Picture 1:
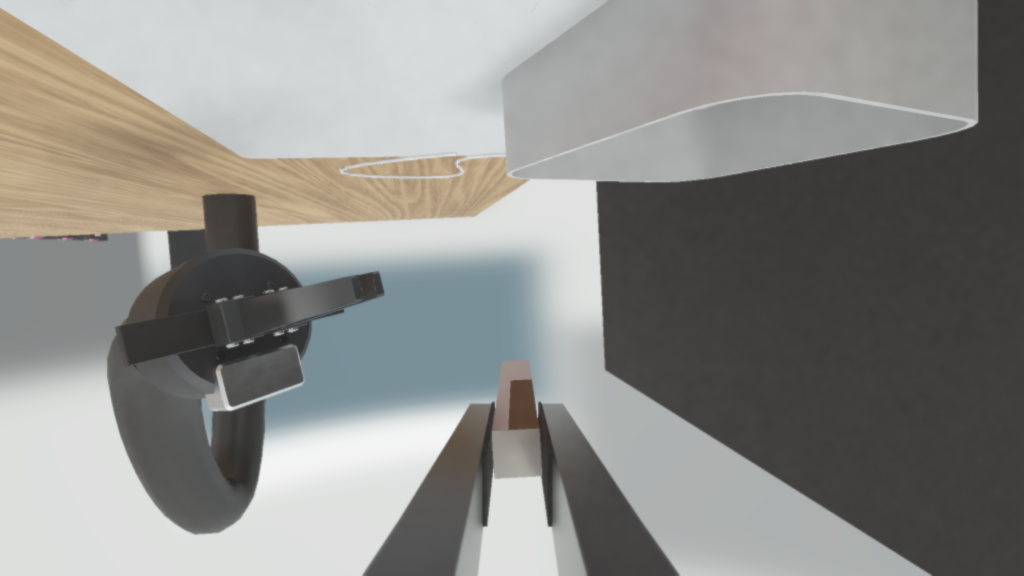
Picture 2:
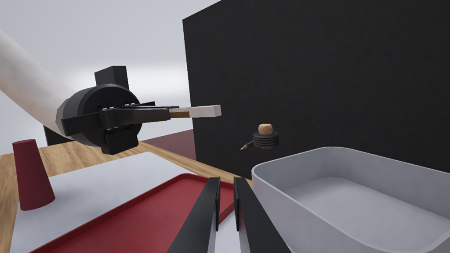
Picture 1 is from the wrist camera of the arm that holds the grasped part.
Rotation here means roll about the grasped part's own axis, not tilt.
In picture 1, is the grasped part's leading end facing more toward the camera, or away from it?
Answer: Away

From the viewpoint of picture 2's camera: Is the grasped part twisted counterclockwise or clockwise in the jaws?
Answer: Clockwise

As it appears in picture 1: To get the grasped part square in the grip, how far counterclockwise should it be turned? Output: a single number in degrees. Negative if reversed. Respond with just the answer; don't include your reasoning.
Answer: -3

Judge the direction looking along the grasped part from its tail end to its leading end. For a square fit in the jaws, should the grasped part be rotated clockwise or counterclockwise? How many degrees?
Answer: Clockwise, 3 deg

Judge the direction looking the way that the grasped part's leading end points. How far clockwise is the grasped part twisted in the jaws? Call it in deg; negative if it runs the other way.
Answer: -3
